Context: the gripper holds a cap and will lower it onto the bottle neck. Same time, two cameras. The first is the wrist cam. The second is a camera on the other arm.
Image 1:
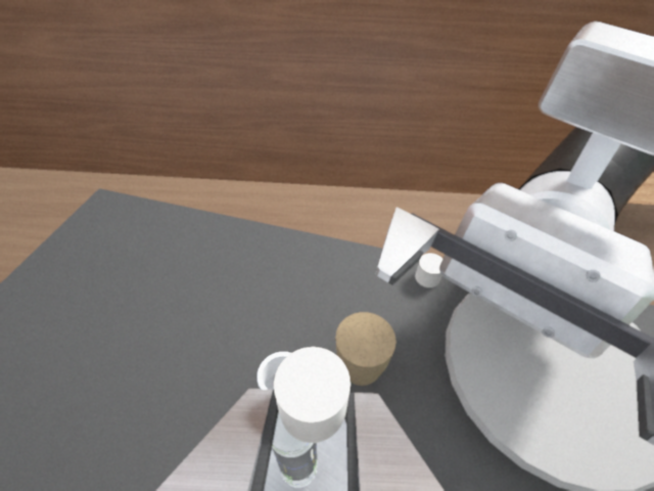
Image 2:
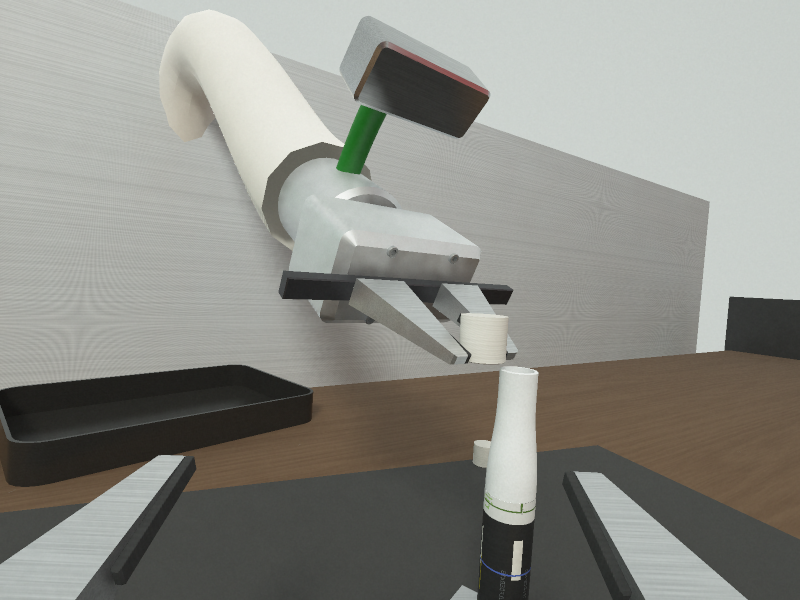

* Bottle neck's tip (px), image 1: (281, 374)
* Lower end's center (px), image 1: (312, 407)
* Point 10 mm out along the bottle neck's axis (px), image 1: (278, 358)
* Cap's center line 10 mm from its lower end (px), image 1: (312, 392)
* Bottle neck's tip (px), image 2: (519, 369)
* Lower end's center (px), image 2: (481, 360)
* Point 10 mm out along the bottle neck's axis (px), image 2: (520, 342)
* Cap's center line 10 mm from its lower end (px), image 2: (483, 332)
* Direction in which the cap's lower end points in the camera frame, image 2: [-0.05, 1.00, 0.05]
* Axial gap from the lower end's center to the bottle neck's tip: 2.4 mm
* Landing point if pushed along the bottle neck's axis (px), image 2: (481, 366)
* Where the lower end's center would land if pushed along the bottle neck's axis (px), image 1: (312, 410)

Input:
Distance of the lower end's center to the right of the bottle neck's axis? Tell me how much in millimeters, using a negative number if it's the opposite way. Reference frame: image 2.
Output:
-13.4

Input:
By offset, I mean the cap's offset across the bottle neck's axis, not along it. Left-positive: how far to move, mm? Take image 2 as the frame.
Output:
-13.4 mm

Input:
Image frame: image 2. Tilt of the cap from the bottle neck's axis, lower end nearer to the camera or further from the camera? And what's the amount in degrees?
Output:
0°

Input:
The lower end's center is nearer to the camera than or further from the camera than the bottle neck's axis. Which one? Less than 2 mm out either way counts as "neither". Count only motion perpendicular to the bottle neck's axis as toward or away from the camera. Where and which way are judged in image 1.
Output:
Nearer

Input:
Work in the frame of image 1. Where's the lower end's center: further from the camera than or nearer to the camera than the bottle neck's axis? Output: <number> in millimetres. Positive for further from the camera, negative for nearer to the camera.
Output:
-11.4
